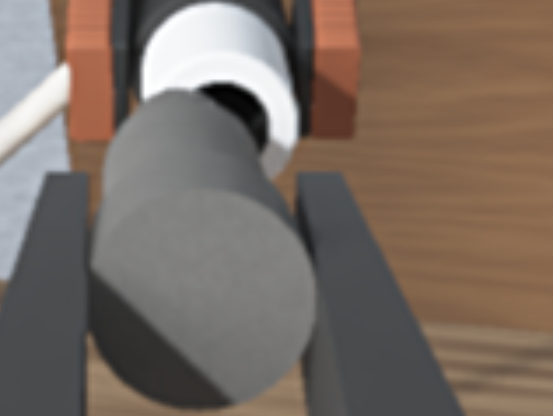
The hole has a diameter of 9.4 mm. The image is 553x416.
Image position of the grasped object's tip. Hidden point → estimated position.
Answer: (176, 132)
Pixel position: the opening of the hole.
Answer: (221, 128)
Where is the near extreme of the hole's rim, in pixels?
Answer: (217, 81)
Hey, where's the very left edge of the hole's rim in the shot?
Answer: (172, 132)
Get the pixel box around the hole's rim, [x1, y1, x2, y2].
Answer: [173, 81, 269, 173]
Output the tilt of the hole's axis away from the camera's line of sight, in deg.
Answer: 17.7°
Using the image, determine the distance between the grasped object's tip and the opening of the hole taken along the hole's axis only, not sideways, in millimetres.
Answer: 3.4 mm
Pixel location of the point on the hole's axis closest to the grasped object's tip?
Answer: (222, 138)
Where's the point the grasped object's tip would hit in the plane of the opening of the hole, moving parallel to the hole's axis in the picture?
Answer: (175, 121)
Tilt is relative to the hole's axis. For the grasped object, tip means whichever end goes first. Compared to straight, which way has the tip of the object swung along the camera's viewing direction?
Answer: Away from the camera
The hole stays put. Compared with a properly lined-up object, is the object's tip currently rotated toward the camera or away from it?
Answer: The tip is rotated 5.8° away from the camera.
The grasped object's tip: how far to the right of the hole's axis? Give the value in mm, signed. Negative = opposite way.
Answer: -4.3
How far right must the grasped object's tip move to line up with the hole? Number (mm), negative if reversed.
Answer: 4.3
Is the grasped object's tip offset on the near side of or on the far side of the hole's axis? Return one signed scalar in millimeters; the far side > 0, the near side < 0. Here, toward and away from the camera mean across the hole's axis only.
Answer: -1.1
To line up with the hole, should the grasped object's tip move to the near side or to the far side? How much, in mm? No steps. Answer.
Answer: Far side, 1.1 mm
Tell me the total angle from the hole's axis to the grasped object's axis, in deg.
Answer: 6.0°
